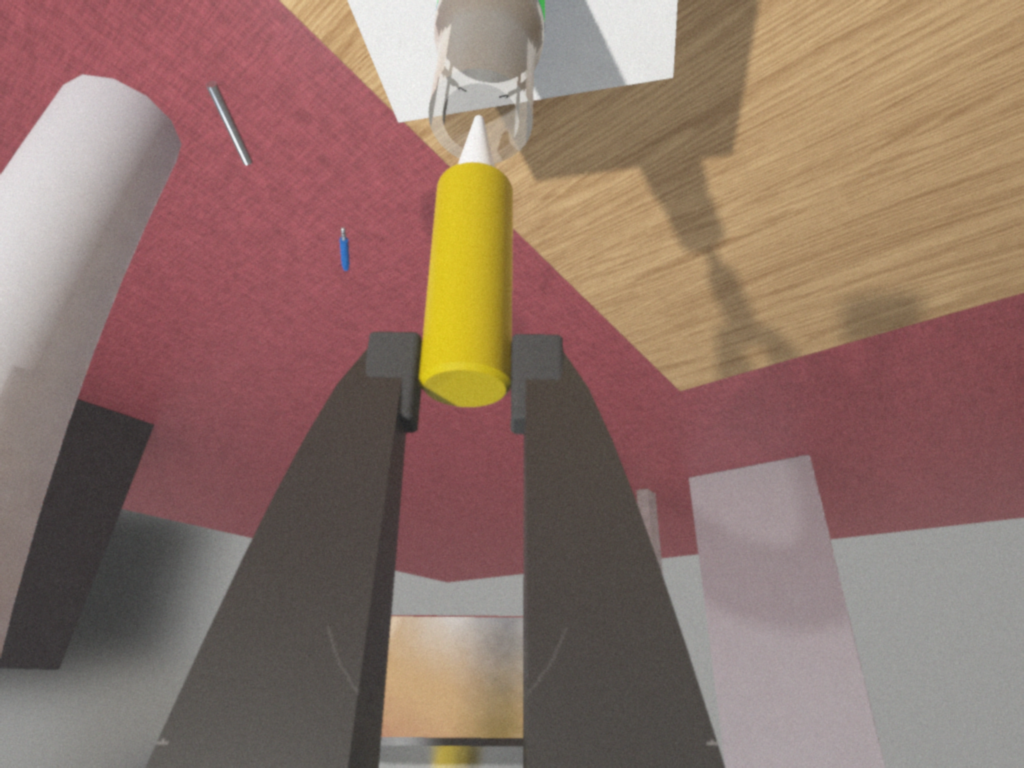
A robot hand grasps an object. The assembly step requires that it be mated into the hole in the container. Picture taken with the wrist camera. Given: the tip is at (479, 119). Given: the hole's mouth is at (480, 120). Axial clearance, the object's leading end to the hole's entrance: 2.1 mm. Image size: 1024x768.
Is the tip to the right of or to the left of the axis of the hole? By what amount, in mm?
0 mm
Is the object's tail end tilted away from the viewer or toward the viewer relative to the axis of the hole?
Away
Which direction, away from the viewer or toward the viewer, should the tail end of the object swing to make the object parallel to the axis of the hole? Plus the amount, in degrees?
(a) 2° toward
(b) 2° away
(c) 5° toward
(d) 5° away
a
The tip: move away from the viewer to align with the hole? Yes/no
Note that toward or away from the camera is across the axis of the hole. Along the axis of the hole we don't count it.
Yes
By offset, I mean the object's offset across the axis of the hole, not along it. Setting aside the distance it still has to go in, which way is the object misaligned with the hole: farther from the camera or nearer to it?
Nearer
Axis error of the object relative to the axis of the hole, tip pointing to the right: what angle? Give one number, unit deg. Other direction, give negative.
-2
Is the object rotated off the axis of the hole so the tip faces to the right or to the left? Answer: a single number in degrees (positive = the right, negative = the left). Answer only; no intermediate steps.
-2
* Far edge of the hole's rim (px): (477, 152)
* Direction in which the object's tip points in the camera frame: [0.00, -0.89, 0.45]
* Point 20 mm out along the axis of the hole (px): (475, 175)
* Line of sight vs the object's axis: 37°
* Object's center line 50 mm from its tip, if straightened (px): (462, 278)
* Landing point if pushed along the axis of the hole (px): (479, 114)
